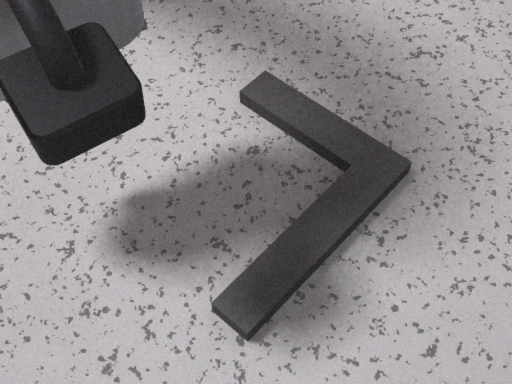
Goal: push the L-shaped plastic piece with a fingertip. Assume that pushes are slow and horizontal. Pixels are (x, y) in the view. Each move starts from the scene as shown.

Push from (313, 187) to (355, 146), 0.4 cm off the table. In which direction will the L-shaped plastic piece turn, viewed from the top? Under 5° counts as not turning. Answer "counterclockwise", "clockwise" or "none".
none

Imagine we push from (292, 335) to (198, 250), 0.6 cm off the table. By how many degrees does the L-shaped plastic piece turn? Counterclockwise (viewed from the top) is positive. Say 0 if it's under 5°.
-28

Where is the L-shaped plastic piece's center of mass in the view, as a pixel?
(312, 185)

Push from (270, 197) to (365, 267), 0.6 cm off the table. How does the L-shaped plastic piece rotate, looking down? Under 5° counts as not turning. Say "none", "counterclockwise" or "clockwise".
counterclockwise

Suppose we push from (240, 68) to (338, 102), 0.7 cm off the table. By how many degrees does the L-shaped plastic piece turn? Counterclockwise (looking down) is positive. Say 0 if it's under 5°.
-20

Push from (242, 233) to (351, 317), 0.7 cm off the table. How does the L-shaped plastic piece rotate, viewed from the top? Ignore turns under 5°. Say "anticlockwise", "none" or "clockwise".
anticlockwise

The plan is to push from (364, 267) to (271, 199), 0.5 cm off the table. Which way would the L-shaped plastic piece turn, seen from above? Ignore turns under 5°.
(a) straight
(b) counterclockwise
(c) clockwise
c

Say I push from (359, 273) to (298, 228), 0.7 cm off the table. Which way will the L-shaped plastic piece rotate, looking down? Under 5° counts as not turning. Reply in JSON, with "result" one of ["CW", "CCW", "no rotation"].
{"result": "CW"}

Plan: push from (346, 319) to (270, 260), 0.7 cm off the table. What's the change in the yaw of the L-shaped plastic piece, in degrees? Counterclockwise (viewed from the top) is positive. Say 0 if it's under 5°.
-13

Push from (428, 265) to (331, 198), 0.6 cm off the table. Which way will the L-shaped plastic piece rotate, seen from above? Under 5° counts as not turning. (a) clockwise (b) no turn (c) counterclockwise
b
